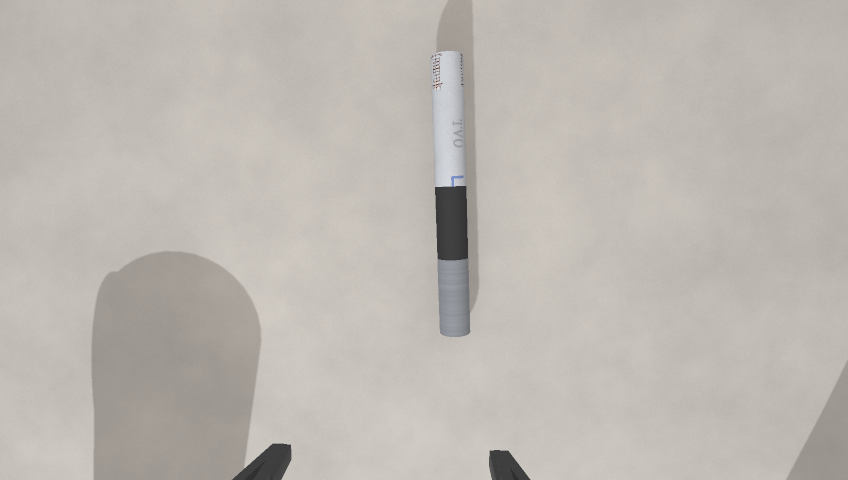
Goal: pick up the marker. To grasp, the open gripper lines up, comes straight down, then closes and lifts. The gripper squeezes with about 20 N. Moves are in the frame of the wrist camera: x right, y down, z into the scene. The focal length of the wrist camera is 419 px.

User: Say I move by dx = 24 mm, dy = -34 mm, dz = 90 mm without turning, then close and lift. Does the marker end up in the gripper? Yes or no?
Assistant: Yes
